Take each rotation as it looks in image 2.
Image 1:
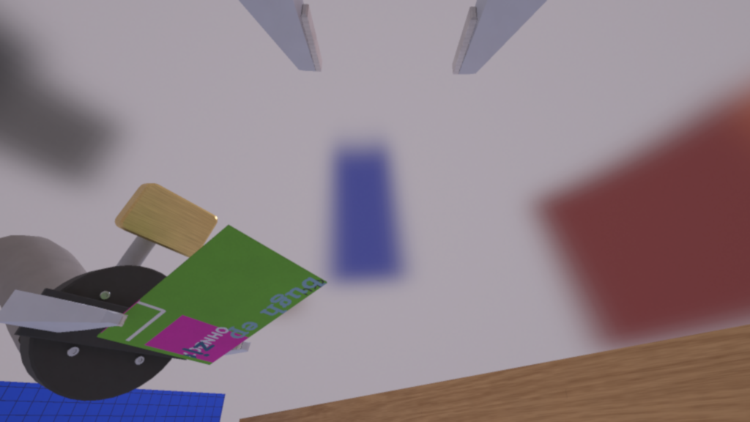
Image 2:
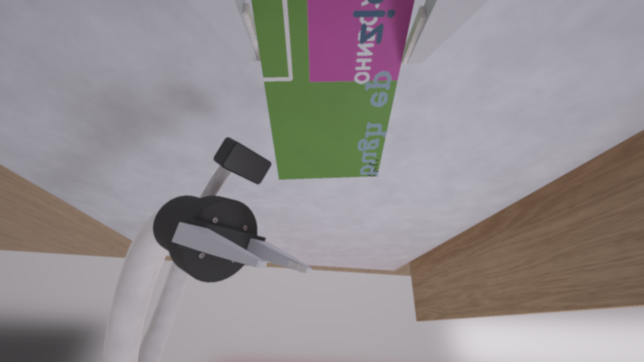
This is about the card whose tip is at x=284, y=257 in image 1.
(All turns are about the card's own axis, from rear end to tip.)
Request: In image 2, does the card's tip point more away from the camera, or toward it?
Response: away
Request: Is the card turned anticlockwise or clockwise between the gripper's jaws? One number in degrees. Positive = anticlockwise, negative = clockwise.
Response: 5
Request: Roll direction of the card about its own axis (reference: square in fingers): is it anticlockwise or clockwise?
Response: anticlockwise
